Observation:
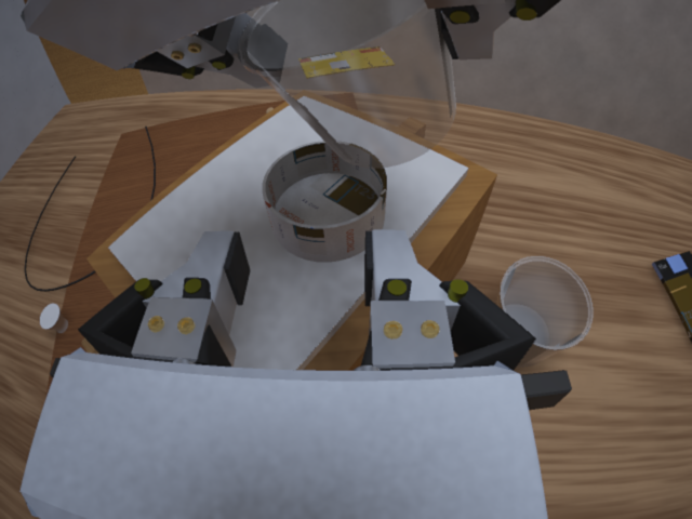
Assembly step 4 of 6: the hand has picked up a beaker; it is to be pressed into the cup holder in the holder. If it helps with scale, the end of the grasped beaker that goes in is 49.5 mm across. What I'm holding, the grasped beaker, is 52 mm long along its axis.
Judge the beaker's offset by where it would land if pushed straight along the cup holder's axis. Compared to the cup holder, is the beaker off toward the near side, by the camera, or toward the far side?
Toward the near side, 1.7 mm.

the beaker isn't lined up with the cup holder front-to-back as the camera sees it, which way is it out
forward, toward the camera

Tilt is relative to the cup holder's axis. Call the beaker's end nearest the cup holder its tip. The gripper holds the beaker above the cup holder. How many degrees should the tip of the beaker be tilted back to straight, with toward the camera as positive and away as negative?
+9°

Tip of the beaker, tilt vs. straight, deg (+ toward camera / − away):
-9°

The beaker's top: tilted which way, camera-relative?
Toward the camera.

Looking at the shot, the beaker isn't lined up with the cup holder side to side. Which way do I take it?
Left

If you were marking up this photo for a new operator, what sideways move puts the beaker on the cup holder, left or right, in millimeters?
Left, 26.9 mm

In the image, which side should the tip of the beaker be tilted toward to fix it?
Left

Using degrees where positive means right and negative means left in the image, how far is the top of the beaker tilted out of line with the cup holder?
-21°
